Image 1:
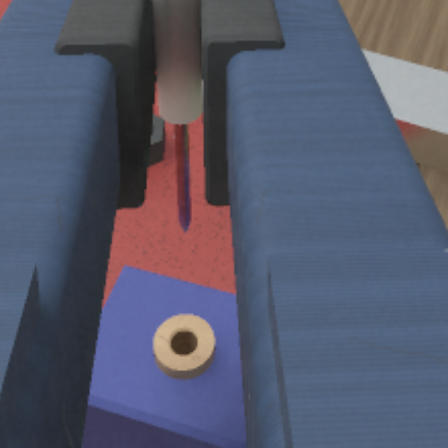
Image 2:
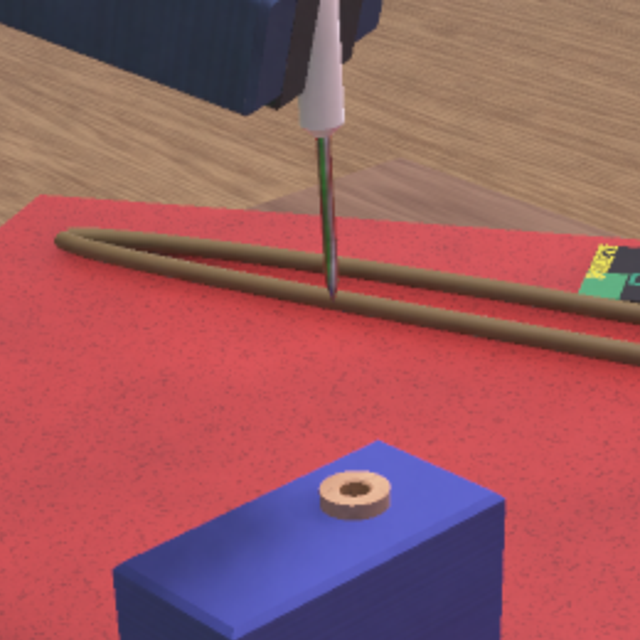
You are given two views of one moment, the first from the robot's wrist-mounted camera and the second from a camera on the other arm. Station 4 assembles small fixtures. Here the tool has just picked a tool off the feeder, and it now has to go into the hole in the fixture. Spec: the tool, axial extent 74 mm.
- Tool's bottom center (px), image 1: (185, 232)
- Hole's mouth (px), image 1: (184, 341)
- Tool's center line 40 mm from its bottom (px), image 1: (177, 28)
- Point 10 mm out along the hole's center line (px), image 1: (181, 305)
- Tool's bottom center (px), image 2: (333, 301)
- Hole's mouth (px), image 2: (354, 487)
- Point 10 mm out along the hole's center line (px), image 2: (353, 429)
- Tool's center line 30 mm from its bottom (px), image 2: (320, 92)
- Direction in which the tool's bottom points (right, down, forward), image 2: [0.12, 0.80, 0.59]
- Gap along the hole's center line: 31 mm
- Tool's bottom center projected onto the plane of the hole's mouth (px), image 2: (337, 490)
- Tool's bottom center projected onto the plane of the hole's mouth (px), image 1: (193, 351)

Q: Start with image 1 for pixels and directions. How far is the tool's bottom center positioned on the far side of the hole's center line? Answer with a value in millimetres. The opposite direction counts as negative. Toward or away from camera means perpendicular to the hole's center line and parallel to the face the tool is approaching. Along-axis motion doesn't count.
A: -2

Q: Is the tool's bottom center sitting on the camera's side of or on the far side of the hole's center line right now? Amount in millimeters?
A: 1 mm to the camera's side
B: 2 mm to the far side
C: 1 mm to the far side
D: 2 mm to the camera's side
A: D

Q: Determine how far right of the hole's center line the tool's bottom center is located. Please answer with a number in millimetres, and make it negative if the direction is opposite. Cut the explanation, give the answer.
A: 2

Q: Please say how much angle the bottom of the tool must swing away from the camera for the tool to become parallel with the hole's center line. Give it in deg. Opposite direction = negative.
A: -1.8

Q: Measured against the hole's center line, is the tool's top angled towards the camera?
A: Yes

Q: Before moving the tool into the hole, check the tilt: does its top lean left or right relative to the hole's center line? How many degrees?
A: Right, 1.0°

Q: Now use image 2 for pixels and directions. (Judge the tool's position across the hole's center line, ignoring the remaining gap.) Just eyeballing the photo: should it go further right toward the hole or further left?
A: It should go further right.

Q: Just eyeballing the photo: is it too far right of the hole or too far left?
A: It's too far left.
